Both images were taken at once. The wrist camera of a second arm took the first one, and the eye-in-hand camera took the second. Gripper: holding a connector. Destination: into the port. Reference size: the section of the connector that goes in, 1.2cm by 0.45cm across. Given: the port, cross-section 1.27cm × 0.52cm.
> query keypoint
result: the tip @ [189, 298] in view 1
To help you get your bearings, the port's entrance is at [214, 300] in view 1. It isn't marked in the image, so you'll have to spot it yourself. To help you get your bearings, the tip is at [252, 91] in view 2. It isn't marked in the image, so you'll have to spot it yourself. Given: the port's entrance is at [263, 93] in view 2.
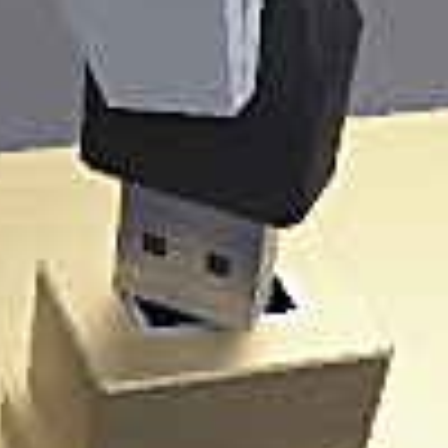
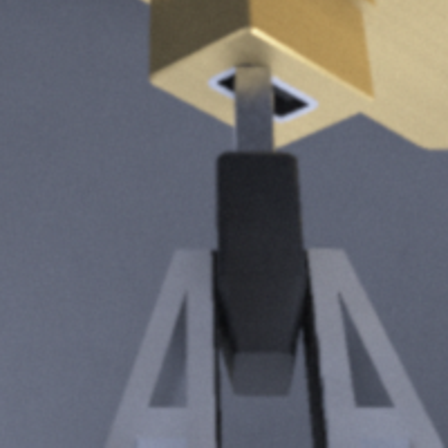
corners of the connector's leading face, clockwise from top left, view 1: [133, 261], [269, 305], [248, 336], [110, 290]
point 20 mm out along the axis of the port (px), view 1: [254, 81]
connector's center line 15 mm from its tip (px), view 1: [210, 137]
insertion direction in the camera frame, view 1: [-0.07, 0.70, 0.71]
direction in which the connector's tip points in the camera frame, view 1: [-0.03, 0.70, 0.72]
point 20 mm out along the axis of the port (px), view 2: [274, 262]
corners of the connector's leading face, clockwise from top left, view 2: [234, 64], [271, 65], [268, 116], [233, 115]
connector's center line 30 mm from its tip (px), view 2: [261, 360]
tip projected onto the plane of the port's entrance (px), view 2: [251, 87]
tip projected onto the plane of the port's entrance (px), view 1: [188, 303]
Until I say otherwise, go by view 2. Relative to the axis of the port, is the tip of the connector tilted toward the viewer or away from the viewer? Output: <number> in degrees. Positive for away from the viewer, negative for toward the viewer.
+2
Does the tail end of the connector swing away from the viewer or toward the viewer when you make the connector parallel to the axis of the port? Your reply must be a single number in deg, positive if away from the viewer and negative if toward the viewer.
+2
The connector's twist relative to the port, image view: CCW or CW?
CW
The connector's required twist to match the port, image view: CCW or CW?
CCW
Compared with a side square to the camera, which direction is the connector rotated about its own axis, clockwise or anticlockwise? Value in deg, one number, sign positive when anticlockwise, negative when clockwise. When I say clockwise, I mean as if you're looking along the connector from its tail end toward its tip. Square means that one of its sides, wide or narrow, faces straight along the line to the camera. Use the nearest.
-2
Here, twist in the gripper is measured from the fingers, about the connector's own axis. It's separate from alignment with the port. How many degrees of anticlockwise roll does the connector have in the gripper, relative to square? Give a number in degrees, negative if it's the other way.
0
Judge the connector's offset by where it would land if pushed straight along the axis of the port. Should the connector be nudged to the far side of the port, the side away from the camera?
Yes
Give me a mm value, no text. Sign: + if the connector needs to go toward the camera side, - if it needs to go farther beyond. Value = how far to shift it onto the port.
-1.7
